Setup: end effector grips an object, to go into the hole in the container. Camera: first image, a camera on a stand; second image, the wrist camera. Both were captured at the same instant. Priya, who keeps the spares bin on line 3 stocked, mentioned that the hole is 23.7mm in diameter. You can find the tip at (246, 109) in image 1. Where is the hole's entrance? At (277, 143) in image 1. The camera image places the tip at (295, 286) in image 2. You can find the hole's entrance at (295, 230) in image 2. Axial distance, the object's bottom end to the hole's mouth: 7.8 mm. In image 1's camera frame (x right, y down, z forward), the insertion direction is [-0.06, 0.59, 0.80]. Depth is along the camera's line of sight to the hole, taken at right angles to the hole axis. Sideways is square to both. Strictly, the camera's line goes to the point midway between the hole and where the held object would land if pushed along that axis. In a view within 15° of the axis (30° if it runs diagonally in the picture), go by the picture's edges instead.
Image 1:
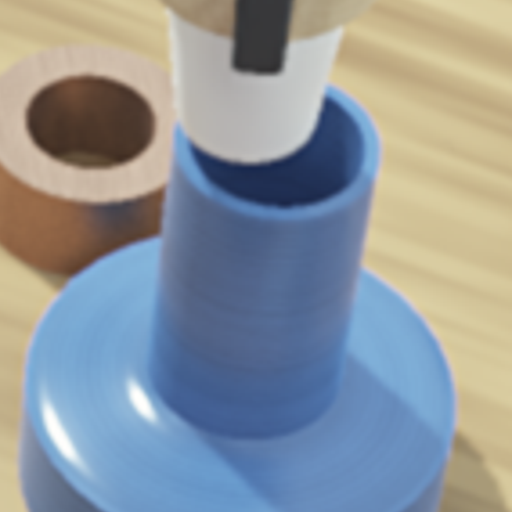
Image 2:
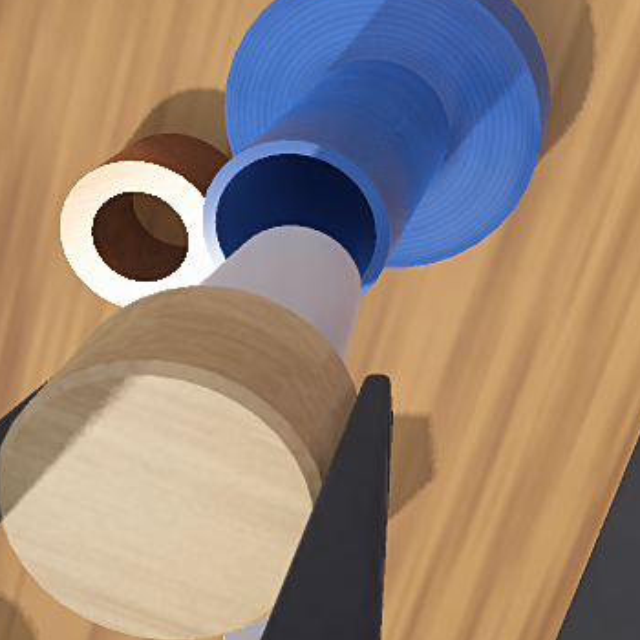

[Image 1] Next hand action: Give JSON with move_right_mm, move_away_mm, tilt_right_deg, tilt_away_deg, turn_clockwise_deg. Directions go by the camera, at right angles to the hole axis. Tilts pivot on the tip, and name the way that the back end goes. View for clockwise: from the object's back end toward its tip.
{"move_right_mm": 4.7, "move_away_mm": 2.5, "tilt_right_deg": 1, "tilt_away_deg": 2, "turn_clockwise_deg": 0}
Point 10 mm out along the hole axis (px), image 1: (285, 89)
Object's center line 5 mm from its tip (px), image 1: (248, 82)
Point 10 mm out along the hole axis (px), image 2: (270, 261)
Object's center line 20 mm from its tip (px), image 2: (244, 370)
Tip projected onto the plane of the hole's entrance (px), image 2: (313, 260)
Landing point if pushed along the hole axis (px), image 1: (240, 152)
